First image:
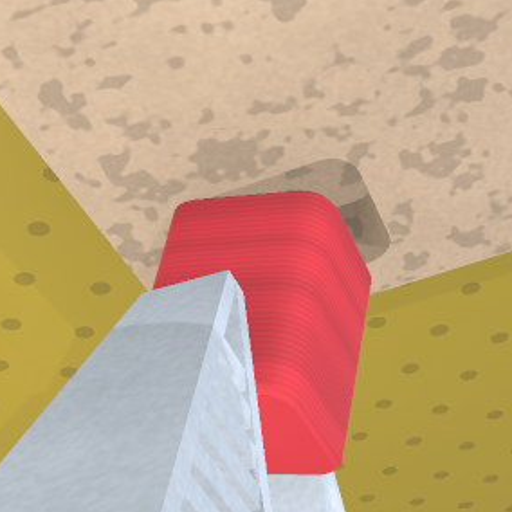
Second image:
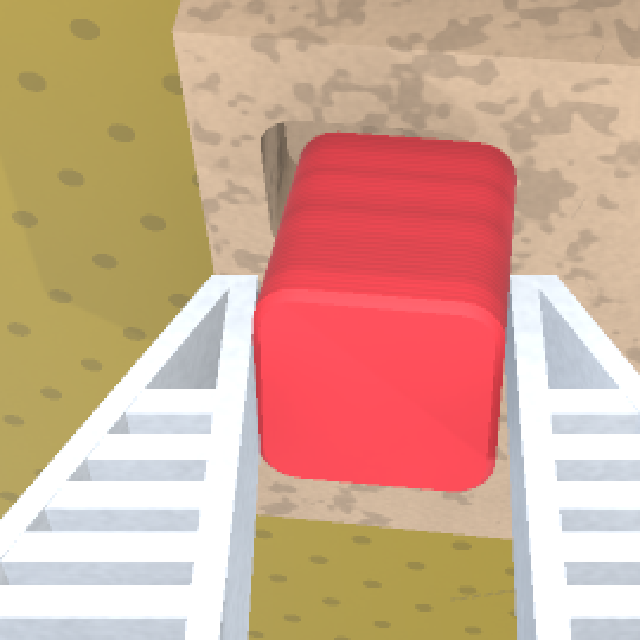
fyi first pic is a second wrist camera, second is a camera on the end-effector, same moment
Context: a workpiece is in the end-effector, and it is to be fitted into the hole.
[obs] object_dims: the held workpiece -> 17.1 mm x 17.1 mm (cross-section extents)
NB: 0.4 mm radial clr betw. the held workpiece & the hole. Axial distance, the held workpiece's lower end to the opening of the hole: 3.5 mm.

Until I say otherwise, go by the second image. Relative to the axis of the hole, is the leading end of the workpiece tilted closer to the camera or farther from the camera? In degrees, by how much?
Farther, 18 degrees
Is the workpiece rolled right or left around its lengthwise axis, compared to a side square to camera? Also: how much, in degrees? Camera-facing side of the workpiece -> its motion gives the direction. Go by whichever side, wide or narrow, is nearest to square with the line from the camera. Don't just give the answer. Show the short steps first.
Across its leading end, its midline runs from (308, 216) to (504, 231)
Square to the camera, that would run from (309, 207) to (503, 240)
So it's rolled about 7° left
Answer: Left, 7 degrees
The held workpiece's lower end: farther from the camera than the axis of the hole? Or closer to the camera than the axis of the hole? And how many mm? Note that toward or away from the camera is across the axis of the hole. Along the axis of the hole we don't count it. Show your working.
The second image: leading end at (406, 224), hole at (371, 197)
The first image: leading end at (275, 243), hole at (294, 231)
Let g be the gap along the axis, d the offset away from the second image's camera, and s the offset to the right in the second image
s ≈ 3.1 mm
In the second image it looks 1.7 mm out along the axis: 0.78 g + 0.62 d - 0.01 s = 1.7
In the first image it looks -2.1 mm across the axis (right is positive): 0.99 d - 0.13 s = -2.1
Solving: g = 3.6 mm, d = -1.7 mm
Answer: Closer, 1.7 mm
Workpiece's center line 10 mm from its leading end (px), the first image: (256, 327)
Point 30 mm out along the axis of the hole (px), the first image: (335, 487)
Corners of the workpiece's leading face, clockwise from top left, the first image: (173, 201), (324, 188), (372, 282), (233, 289)
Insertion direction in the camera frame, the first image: [-0.10, -0.78, 0.61]
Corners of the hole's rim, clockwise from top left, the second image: (256, 117), (482, 134), (475, 270), (273, 253)
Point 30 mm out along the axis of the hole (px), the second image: (319, 526)
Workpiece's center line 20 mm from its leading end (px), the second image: (378, 385)
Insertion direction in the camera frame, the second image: [0.11, -0.78, 0.62]
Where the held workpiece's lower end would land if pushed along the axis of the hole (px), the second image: (410, 190)
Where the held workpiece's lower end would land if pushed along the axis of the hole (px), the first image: (271, 217)
